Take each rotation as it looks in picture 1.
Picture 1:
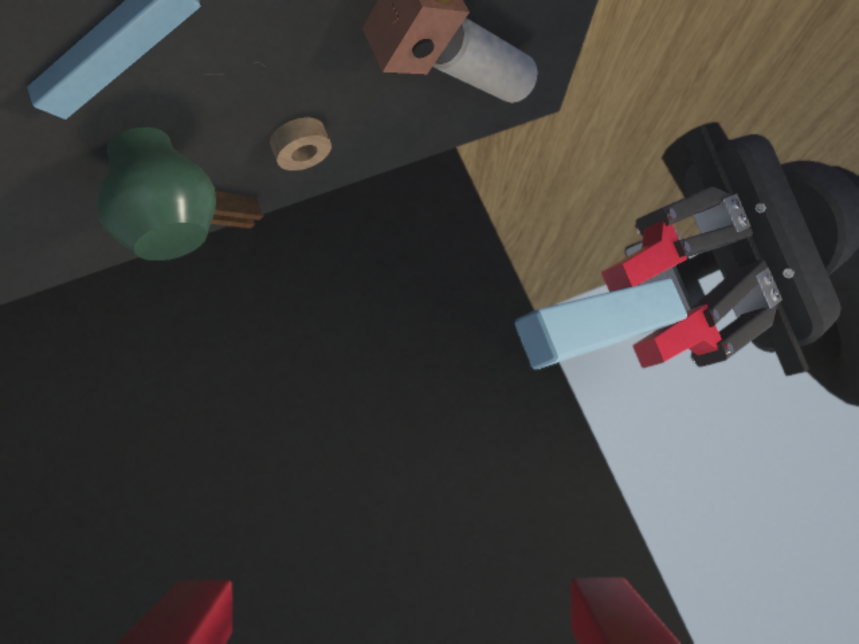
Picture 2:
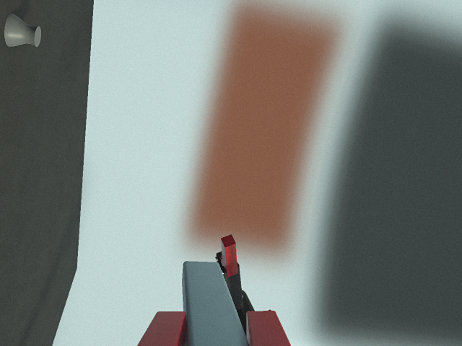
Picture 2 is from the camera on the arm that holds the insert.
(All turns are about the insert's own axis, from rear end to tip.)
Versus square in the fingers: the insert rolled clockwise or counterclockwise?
counterclockwise

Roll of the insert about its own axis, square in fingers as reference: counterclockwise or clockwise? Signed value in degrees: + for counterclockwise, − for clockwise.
5
